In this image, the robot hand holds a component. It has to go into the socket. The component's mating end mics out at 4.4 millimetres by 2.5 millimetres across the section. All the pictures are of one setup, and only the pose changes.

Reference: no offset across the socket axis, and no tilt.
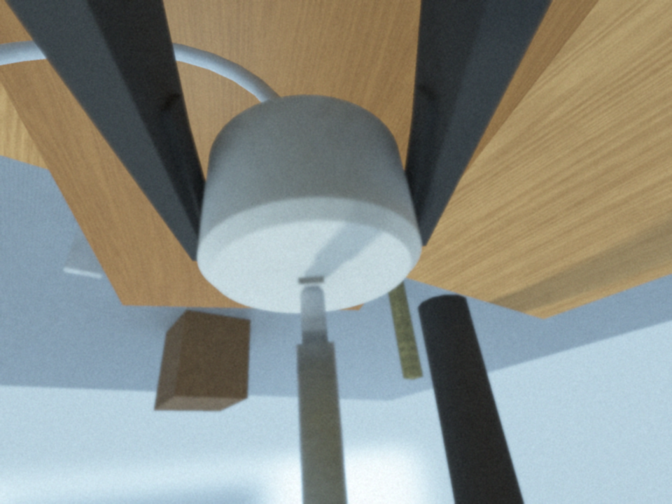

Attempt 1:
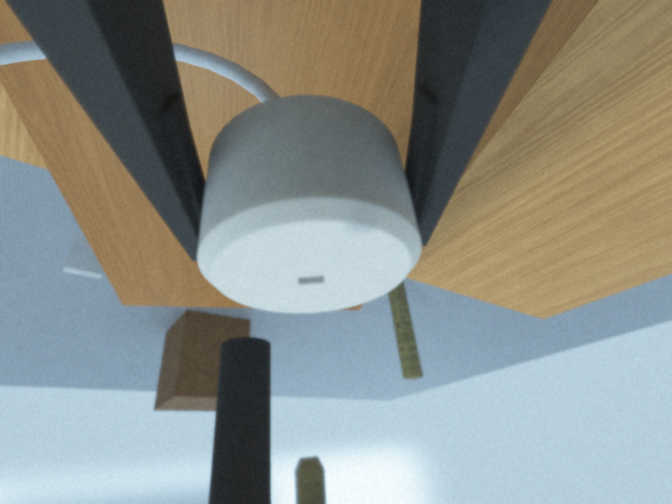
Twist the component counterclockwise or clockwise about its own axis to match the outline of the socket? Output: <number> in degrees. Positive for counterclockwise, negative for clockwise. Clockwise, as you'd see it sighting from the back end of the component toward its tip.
+12
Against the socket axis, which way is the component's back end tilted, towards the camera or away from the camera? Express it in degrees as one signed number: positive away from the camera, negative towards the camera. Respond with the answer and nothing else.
+9
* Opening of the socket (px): (311, 280)

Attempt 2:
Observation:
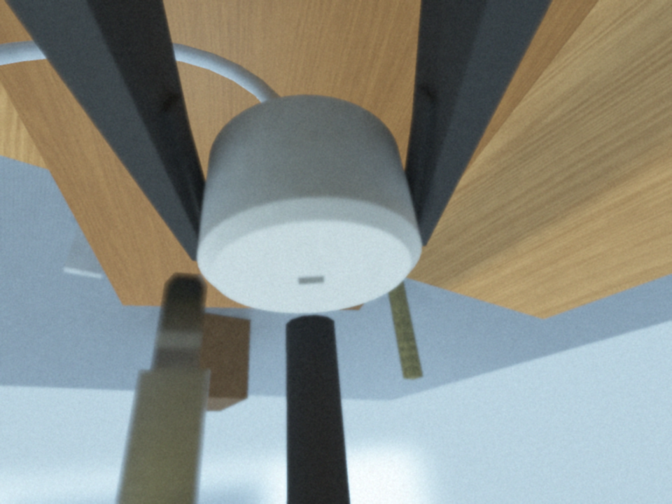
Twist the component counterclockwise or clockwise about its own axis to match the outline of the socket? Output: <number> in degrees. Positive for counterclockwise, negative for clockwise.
+19
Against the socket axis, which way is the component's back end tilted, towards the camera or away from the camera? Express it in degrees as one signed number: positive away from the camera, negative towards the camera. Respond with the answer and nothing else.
0
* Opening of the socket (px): (311, 280)

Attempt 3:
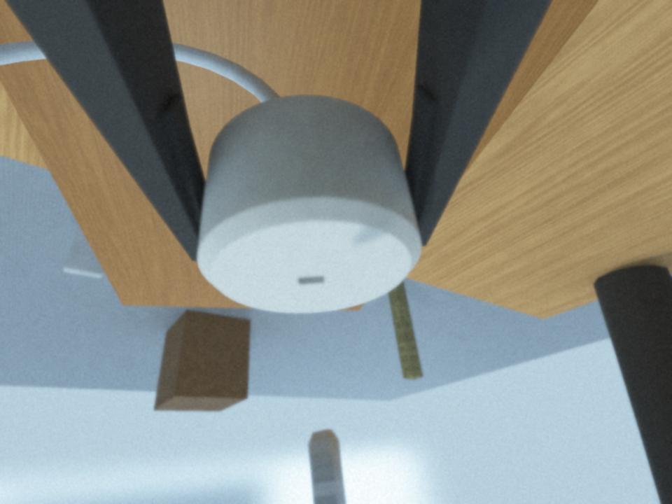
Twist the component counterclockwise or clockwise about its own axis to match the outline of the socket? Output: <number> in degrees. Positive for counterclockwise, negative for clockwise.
-34
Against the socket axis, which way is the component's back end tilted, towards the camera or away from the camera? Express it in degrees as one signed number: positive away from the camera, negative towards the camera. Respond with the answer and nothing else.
-2
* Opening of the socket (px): (311, 280)

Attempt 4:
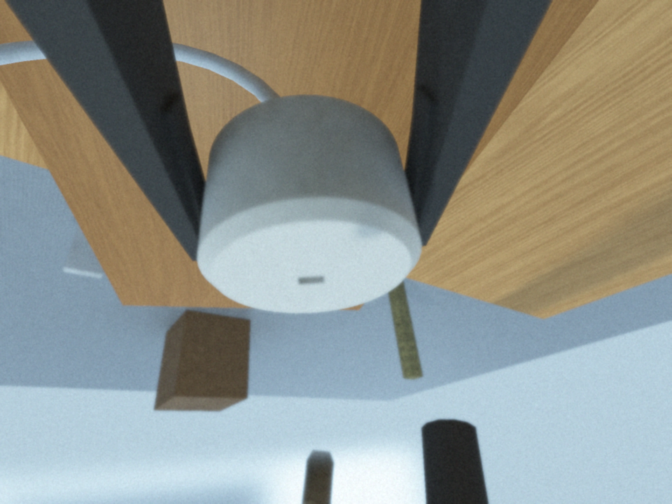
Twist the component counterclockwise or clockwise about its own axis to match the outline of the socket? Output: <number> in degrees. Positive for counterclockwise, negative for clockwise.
+2
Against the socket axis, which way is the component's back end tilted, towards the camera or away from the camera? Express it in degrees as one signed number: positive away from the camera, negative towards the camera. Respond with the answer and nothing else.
-13
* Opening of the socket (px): (311, 280)

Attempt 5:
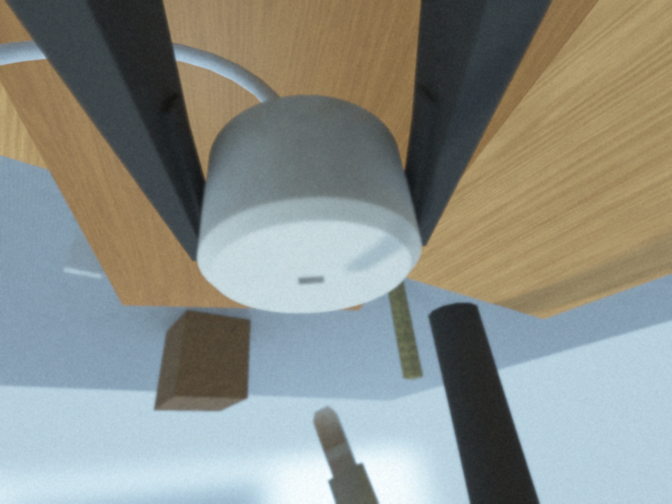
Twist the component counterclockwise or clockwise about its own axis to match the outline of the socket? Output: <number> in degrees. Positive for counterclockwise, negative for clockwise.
-12
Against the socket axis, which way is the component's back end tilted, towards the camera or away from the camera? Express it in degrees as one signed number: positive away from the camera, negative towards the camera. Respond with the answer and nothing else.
-13
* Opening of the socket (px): (311, 280)

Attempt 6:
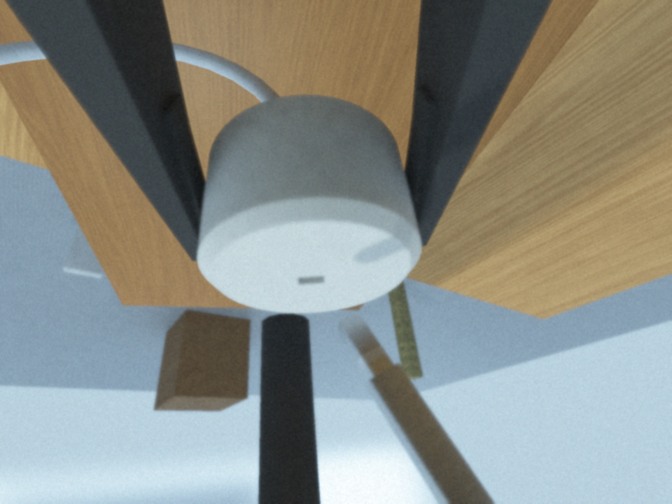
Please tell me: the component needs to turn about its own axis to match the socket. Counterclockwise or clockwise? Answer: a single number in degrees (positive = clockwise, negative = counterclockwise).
-18
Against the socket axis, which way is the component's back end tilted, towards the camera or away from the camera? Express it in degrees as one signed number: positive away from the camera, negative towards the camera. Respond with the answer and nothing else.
0
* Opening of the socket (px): (311, 280)

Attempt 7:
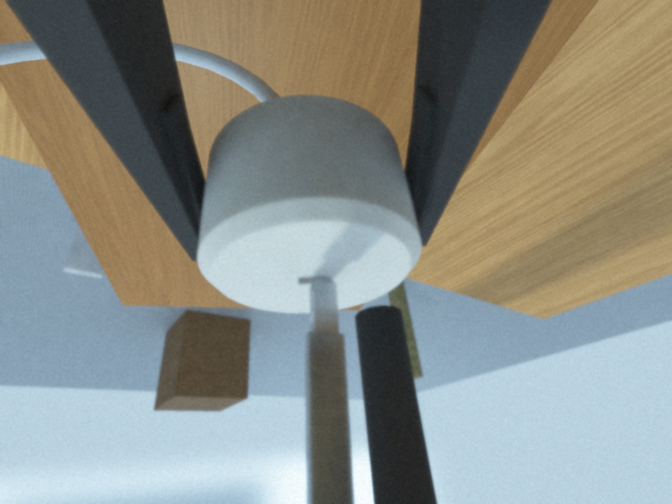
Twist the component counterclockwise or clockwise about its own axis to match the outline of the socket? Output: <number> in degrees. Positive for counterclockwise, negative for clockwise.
+19
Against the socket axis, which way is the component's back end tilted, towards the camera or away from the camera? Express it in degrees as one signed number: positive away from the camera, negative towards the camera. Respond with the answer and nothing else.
-1
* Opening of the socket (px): (311, 280)
